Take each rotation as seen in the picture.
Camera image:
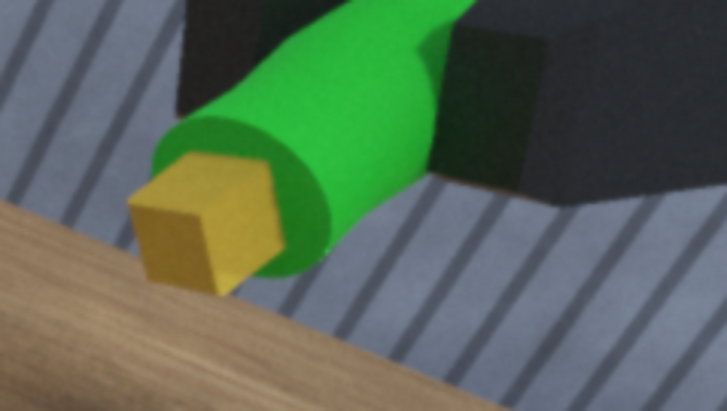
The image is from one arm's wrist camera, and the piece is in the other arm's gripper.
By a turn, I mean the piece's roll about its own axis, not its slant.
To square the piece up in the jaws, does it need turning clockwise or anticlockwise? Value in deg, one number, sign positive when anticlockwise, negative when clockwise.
-7
